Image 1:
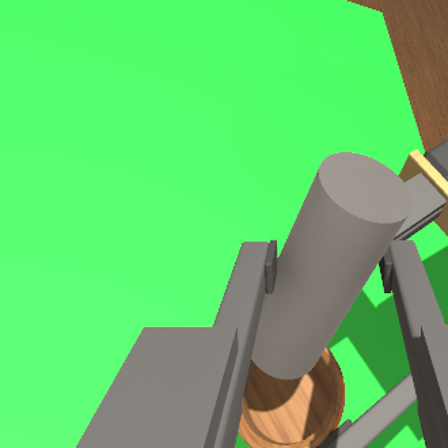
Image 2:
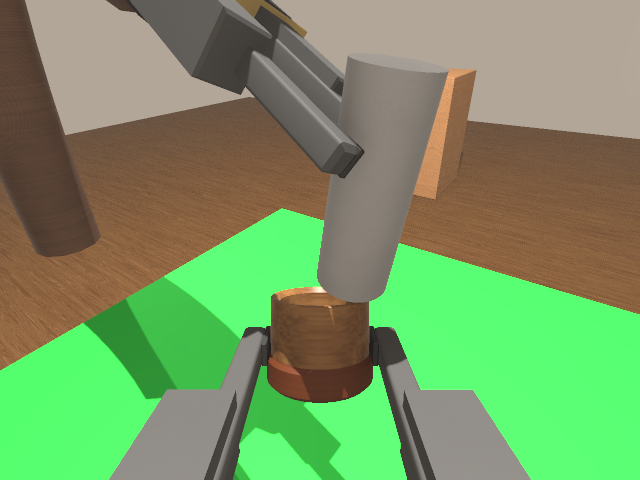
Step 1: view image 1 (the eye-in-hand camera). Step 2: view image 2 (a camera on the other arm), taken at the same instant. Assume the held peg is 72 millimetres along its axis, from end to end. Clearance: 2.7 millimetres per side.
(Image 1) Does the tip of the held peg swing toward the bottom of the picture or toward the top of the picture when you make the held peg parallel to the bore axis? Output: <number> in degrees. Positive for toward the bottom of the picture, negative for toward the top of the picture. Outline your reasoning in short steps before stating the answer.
Tip at (283, 340)
50 mm back along its center line: (335, 242)
If it were straight, that would be at (266, 310)
The difference has a component of 75.6 px toward the top of the picture
At about 3.84 px/mm, that's 75.6 / 3.84 = 19.7 mm
Its rear end leans asin(19.7 / 50) = 23° that way, so its tip points toward the bottom of the picture
=> -23

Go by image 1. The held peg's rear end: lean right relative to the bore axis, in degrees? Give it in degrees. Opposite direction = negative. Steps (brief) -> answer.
Tip at (283, 340)
50 mm back along its center line: (335, 242)
If it were straight, that would be at (266, 310)
The difference has a component of 65.7 px right
At about 3.79 px/mm, that's 65.7 / 3.79 = 17.3 mm
Its rear end leans asin(17.3 / 50) = 20° that way, so its tip points left
=> 20

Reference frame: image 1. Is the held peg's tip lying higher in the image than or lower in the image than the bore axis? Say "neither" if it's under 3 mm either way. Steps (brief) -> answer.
Tip at (283, 340), bore at (285, 389)
Gap along the axis ≈ 8.1 mm
Pushed straight in, it lands at (285, 343)
Its miss has a component of 45.3 px toward the top of the picture
Scale that way ≈ 3.27 px/mm
Offset = 45.3 / 3.27 = 13.9 mm
=> Higher

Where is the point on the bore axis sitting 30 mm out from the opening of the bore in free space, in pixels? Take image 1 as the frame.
(277, 382)

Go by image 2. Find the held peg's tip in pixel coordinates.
(351, 277)

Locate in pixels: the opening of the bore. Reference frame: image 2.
(319, 295)

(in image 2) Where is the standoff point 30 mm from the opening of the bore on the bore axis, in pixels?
(319, 218)

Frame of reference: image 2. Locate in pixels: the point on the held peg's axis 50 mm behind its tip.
(379, 146)

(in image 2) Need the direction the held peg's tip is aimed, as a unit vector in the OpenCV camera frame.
[-0.12, 0.82, 0.55]

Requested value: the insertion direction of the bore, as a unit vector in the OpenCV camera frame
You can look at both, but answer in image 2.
[0.00, 1.00, 0.05]

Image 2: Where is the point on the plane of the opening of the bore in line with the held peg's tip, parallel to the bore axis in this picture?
(351, 299)
